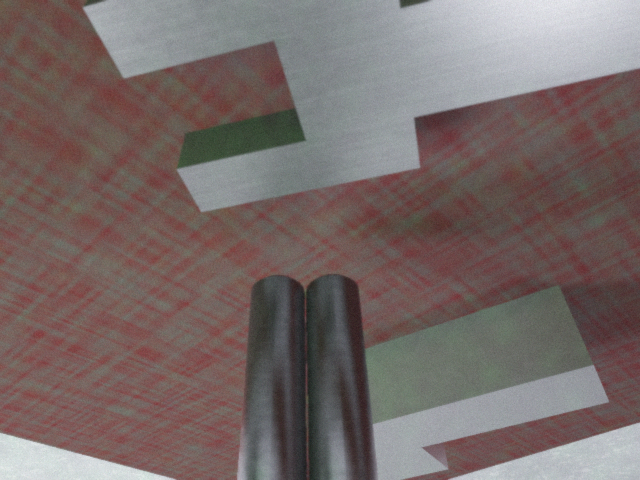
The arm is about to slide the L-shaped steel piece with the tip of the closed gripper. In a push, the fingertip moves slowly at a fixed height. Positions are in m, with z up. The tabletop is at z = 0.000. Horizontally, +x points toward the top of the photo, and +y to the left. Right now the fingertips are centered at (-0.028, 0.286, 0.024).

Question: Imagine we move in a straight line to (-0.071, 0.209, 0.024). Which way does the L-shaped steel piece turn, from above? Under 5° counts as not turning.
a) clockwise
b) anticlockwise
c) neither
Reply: a
